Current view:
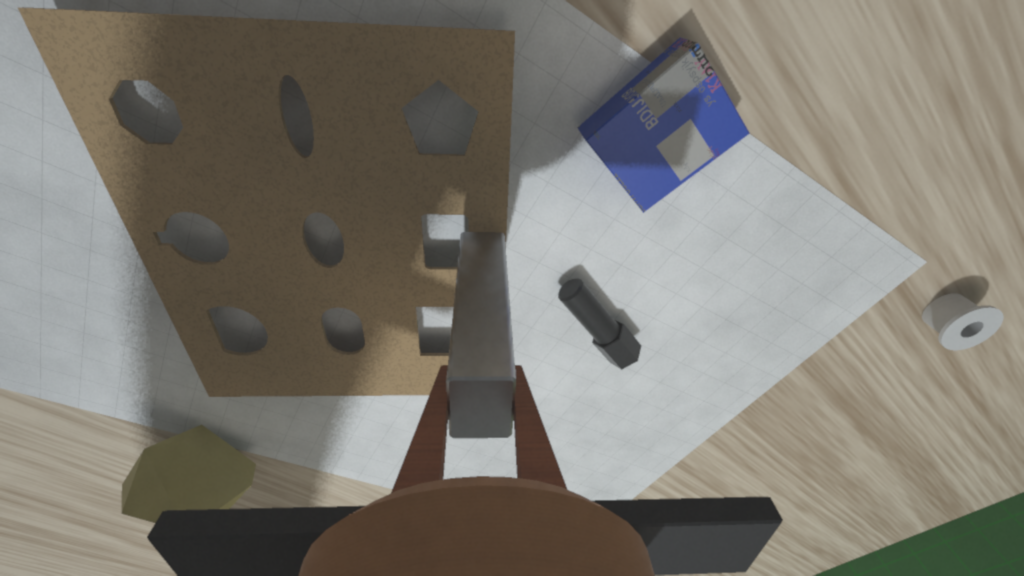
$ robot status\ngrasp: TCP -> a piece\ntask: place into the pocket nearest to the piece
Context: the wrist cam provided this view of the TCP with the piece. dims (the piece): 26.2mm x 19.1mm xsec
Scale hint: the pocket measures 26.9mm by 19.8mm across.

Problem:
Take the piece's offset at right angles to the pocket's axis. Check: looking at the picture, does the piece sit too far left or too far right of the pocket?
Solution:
Too far right

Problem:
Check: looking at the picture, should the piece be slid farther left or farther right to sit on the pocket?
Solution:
Farther left

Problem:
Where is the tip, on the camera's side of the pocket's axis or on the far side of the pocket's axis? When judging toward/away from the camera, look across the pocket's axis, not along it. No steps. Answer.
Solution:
far side

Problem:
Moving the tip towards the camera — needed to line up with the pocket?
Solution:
yes
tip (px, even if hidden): (482, 257)
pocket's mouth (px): (445, 243)
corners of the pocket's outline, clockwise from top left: (420, 214), (468, 215), (468, 269), (424, 269)
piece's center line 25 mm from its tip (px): (482, 289)
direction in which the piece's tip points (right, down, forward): [-0.05, -0.56, 0.82]
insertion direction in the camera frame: [-0.05, -0.56, 0.82]
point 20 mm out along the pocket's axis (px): (442, 267)

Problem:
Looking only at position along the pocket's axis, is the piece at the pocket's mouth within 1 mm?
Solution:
yes
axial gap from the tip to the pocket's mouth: 0.2 mm
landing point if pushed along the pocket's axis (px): (482, 257)
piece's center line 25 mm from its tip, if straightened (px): (482, 289)
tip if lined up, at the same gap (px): (445, 243)
